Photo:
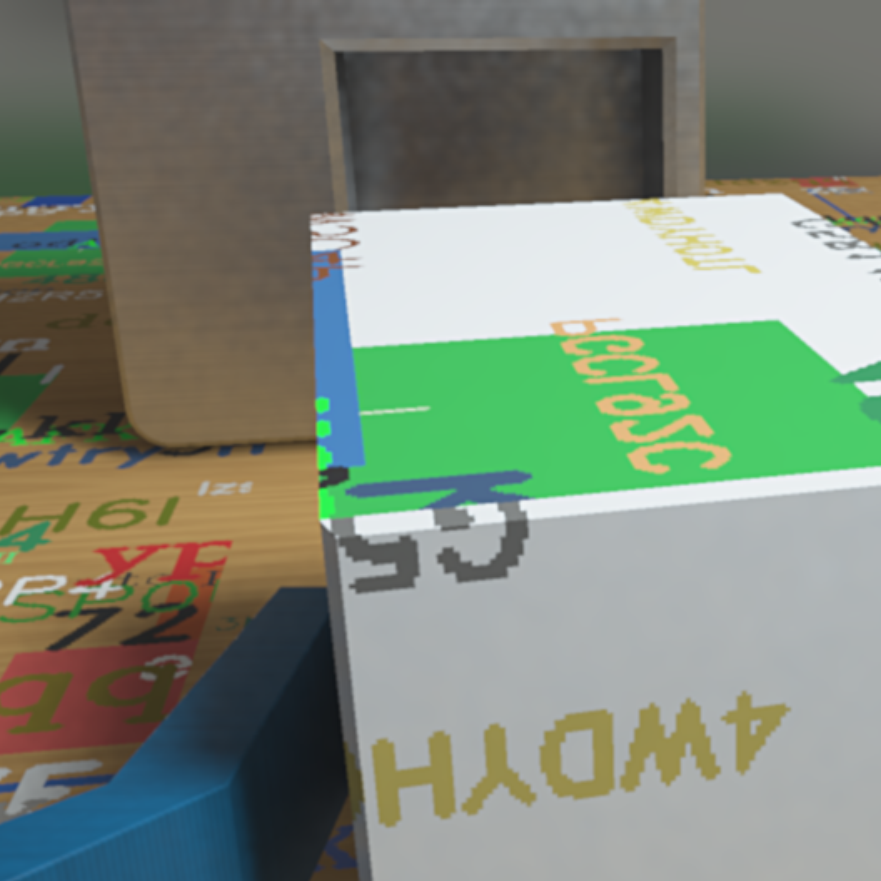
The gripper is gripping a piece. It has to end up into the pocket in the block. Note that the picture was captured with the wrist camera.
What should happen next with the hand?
Swing the piece's tail end 4.2 degrees left, pivoting on its tip. Shift the piece 1.2 mm left and 11.0 mm up in the image. Then push it straight in.
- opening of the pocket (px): (510, 215)
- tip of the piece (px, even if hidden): (563, 424)
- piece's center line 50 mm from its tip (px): (654, 605)
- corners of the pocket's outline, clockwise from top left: (333, 52), (664, 49), (667, 360), (362, 375)
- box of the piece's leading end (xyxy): [319, 199, 772, 640]
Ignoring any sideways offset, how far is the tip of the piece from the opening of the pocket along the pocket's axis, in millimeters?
Unclear from nearly end-on: probably 71 to 97 mm. A look from the side would settle it.
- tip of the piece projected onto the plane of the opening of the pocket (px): (520, 278)
